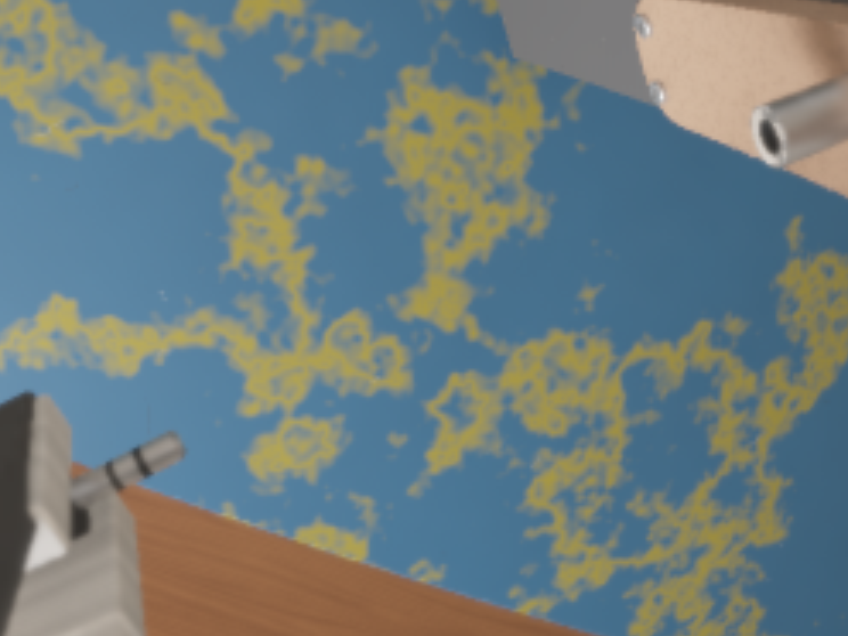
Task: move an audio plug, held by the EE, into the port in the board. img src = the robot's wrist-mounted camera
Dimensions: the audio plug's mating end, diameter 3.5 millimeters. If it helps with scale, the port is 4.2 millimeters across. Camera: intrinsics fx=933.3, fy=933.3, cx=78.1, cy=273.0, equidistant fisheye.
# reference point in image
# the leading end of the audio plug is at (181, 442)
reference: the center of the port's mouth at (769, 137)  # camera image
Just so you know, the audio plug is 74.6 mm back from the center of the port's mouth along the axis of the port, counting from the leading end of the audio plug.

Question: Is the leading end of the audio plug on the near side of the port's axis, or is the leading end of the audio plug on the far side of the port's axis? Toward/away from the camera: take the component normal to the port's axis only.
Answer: far side
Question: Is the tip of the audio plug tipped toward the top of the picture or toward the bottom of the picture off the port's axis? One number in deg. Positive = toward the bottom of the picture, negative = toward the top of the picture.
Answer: -10
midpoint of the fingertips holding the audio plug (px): (27, 491)
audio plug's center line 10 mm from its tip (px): (101, 482)
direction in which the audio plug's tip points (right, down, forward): [0.86, -0.48, -0.17]
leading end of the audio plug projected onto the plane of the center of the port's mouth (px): (779, 223)
